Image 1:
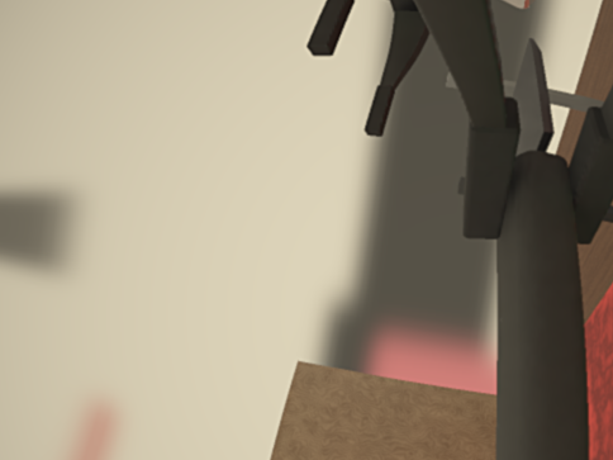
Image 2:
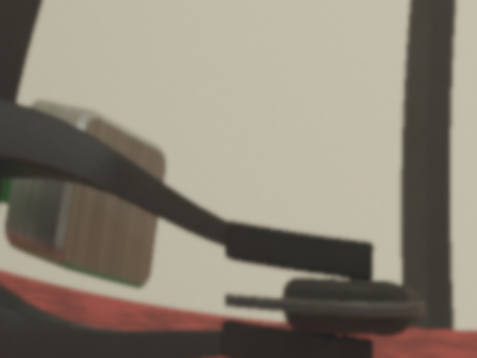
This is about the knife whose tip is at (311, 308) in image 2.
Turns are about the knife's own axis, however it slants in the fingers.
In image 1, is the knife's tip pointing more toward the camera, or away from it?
Away

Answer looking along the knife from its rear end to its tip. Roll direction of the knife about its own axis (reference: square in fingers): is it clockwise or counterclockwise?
Clockwise
